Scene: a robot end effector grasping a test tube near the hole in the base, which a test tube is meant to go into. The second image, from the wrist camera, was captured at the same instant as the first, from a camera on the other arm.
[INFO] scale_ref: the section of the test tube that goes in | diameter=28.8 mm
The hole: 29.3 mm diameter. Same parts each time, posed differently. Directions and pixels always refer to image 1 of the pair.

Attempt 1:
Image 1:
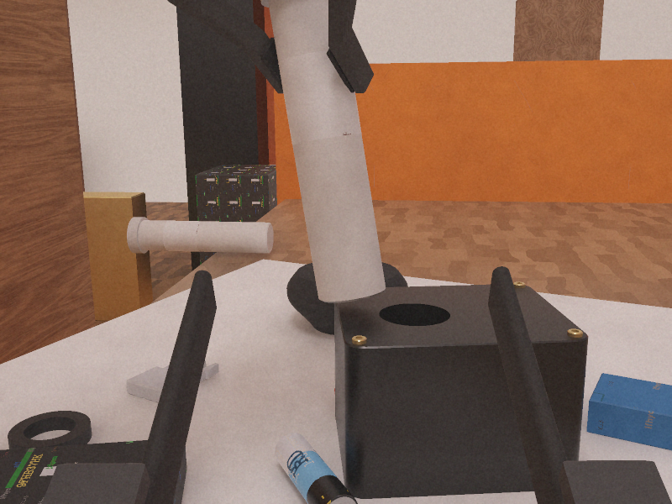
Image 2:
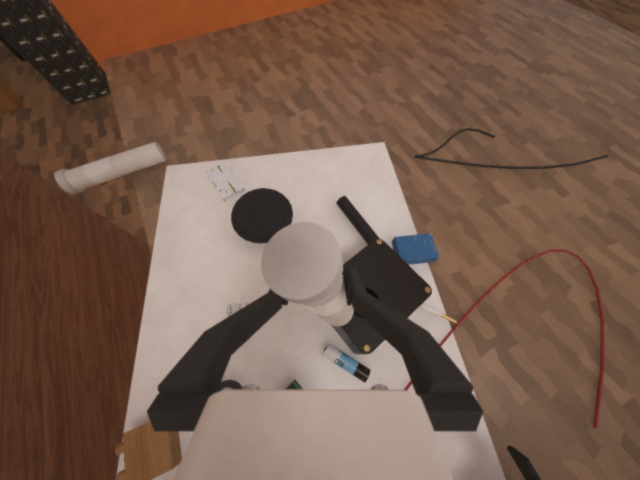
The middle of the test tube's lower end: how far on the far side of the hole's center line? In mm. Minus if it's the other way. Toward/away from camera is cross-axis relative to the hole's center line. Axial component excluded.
7

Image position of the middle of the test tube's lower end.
[352, 295]

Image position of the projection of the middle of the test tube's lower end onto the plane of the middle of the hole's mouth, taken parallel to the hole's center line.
[352, 308]

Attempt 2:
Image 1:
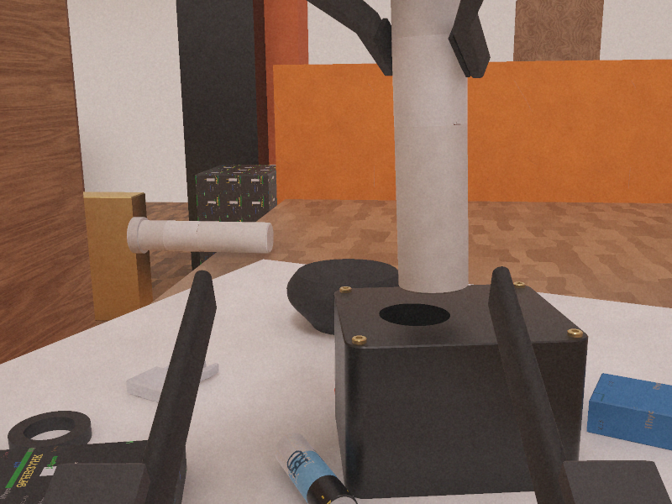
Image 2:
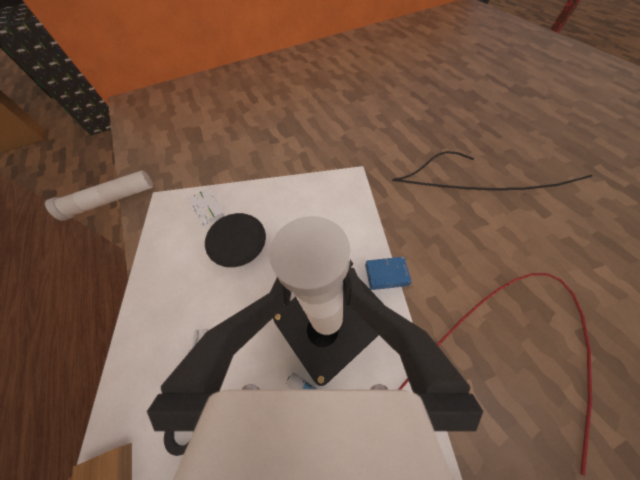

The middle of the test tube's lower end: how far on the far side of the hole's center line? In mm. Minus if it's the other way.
6

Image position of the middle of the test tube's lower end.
[433, 285]

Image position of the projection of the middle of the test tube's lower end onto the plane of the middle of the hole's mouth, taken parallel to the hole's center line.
[432, 310]
